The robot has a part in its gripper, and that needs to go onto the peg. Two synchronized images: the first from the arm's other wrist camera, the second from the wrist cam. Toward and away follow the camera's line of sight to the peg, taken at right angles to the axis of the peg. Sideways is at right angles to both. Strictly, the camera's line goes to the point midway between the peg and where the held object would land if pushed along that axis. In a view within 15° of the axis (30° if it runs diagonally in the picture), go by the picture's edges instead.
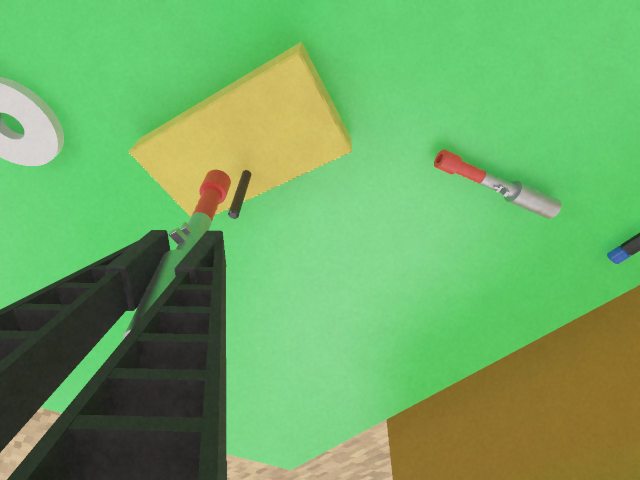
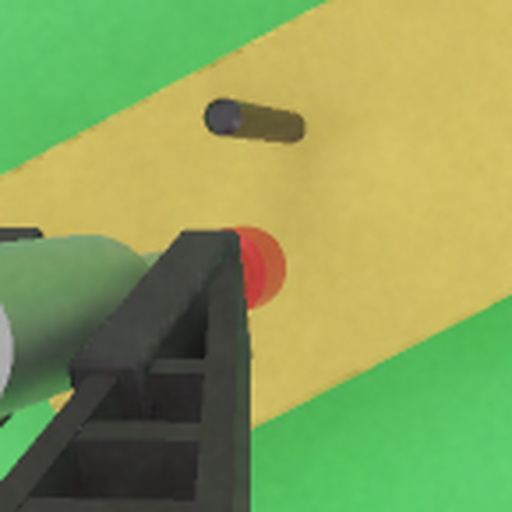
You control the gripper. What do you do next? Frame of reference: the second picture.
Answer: Move the part 19.8 mm up in the image and 2.3 mm away from the camera. Then guide it straight on.
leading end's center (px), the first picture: (218, 180)
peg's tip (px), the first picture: (233, 215)
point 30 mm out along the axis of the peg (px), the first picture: (218, 260)
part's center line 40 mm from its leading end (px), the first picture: (192, 240)
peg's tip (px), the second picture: (220, 117)
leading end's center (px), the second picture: (246, 267)
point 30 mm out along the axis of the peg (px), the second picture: (138, 104)
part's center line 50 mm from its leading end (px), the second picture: (98, 303)
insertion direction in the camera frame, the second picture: [0.02, -0.06, 1.00]
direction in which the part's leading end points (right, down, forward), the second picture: [0.02, -0.06, 1.00]
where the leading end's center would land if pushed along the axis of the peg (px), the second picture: (246, 267)
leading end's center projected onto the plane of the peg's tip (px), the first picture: (218, 180)
